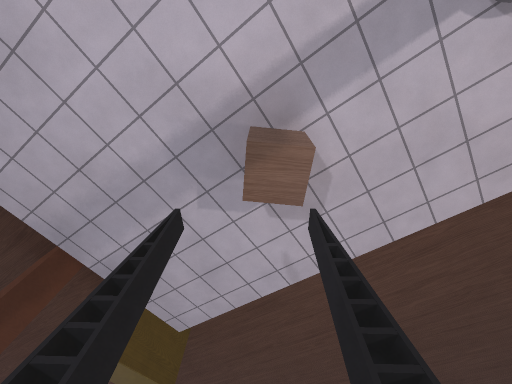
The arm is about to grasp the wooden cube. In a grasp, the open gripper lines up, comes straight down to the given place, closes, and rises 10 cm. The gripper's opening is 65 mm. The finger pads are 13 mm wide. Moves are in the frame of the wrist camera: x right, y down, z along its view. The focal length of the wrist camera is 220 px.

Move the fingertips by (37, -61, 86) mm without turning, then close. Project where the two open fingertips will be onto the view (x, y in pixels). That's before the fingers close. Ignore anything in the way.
(254, 139) and (327, 138)

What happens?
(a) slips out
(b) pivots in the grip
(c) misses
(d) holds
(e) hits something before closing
e
